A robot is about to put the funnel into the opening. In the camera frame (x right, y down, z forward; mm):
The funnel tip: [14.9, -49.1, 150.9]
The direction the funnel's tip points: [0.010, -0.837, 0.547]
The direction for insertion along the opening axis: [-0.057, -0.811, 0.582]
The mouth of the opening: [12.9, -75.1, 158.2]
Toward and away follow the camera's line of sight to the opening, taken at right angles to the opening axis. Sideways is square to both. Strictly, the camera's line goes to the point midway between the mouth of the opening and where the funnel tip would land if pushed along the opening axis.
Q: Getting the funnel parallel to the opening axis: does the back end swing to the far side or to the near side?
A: Near side
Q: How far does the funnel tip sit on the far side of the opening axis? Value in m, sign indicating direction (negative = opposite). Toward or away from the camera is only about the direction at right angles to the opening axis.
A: 0.0091
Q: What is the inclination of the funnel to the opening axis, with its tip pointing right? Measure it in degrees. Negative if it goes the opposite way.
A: 4.3
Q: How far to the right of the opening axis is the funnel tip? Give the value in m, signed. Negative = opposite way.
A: -0.0017
